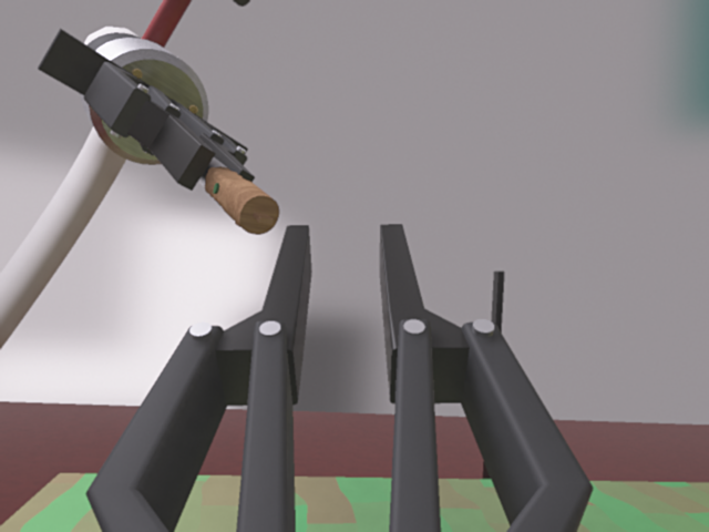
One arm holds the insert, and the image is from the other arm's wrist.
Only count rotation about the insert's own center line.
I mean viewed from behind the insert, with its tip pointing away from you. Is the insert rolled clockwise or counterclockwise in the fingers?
Clockwise
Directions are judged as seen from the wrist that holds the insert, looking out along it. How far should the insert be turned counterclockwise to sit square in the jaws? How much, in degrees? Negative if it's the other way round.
16.9
